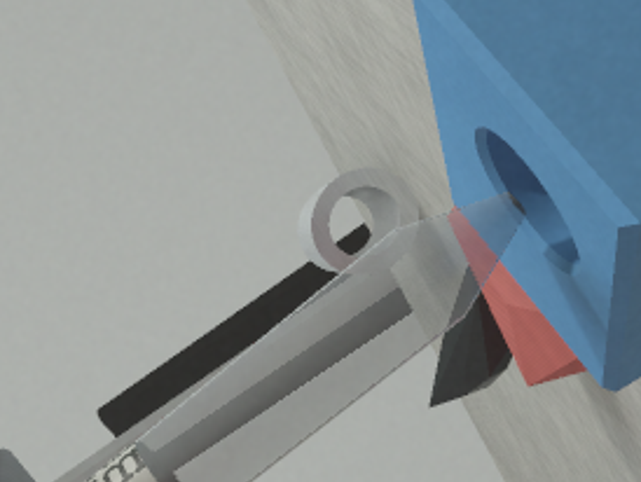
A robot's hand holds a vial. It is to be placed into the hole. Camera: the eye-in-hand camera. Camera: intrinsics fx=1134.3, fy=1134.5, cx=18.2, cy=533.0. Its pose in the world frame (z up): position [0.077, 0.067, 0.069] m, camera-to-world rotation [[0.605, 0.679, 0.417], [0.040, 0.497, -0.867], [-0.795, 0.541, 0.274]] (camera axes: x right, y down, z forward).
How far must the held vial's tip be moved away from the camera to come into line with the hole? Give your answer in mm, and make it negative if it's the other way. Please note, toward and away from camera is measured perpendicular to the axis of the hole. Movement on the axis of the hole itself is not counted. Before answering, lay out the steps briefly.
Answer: Tip at (516, 203), hole at (526, 202)
Gap along the axis ≈ 0.3 mm
Pushed straight in, it lands at (519, 201)
Its miss has a component of 5.1 px further from the camera
Scale that way ≈ 2.68 px/mm
Offset = 5.1 / 2.68 = 1.9 mm
=> -1.9
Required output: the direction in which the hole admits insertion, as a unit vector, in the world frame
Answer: [0.00, 0.00, -1.00]
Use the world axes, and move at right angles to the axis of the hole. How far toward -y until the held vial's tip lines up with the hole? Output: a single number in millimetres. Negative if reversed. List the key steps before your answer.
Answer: Move toward the bottom of the picture ≈ 0.4 mm, along [0.90, 0.44, 0.00]
Move further from the camera ≈ -1.9 mm, along [0.44, -0.90, 0.00]
y: 0.4 × 0.44 + -1.9 × -0.9 = 1.9 mm
=> -1.9
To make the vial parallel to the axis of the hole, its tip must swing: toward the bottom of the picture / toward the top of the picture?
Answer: down
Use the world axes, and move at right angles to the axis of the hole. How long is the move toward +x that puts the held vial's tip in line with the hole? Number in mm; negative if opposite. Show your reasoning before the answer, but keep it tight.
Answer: Move toward the bottom of the picture ≈ 0.4 mm, along [0.90, 0.44, 0.00]
Move further from the camera ≈ -1.9 mm, along [0.44, -0.90, 0.00]
x: 0.4 × 0.9 + -1.9 × 0.44 = -0.5 mm
=> -0.5
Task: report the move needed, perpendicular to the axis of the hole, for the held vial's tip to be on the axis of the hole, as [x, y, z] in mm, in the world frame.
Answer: [-0.5, 1.9, 0.0]
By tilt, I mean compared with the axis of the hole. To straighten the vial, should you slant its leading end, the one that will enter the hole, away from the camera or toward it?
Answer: away
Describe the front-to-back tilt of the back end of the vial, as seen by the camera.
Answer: Leaning away from the camera
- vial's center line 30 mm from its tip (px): (249, 416)
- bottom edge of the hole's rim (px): (571, 268)
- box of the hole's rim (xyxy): [479, 133, 575, 268]
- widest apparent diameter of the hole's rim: 161 px
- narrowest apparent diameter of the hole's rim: 39 px
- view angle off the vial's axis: 80°
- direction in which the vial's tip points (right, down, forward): [0.74, -0.61, -0.30]
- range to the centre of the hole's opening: 11.3 cm
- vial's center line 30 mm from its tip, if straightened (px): (233, 395)
